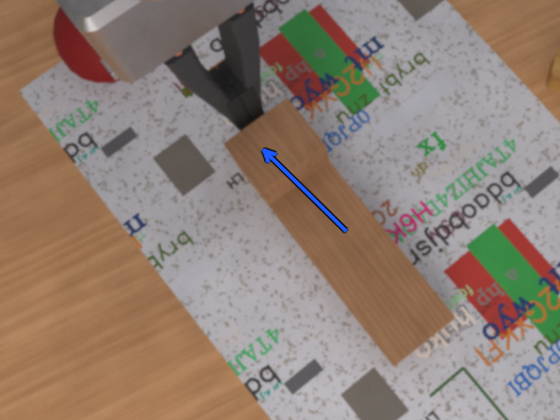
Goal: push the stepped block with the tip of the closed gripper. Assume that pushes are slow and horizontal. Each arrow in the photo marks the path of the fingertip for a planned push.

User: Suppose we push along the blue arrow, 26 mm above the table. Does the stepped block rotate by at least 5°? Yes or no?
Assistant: No
